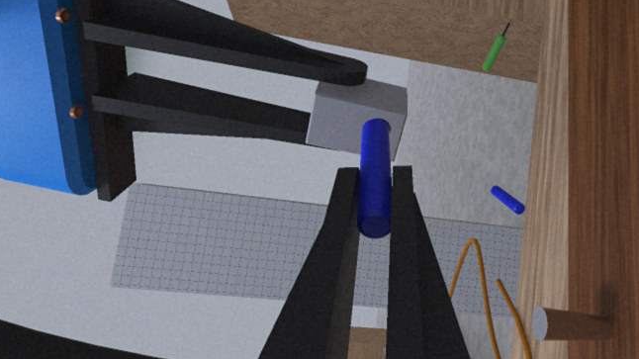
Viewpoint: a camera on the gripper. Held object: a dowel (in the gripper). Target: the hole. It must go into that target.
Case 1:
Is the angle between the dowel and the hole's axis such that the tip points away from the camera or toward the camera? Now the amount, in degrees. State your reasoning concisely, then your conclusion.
Tip at (375, 129)
50 mm back along its center line: (375, 225)
If it were straight, that would be at (365, 230)
The difference has a component of 5.7 px toward the camera
At about 3.59 px/mm, that's 5.7 / 3.59 = 1.6 mm
Its rear end leans asin(1.6 / 50) = 2° that way, so its tip points away from the camera
Answer: Away, 2°

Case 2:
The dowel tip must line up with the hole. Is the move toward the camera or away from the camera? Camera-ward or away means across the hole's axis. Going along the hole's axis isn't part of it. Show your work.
Tip at (375, 129), hole at (378, 130)
Gap along the axis ≈ 7.2 mm
Pushed straight in, it lands at (376, 119)
Its miss has a component of 10.7 px toward the camera
Scale that way ≈ 2.75 px/mm
Offset = 10.7 / 2.75 = 3.9 mm
Answer: Away

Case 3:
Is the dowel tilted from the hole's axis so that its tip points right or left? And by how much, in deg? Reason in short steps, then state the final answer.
Tip at (375, 129)
50 mm back along its center line: (375, 225)
If it were straight, that would be at (365, 230)
The difference has a component of 9.7 px right
At about 4.49 px/mm, that's 9.7 / 4.49 = 2.2 mm
Its rear end leans asin(2.2 / 50) = 3° that way, so its tip points left
Answer: Left, 3°
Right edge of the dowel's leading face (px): (385, 130)
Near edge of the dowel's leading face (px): (376, 120)
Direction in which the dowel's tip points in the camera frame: [-0.07, -0.44, 0.90]
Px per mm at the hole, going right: 3.1
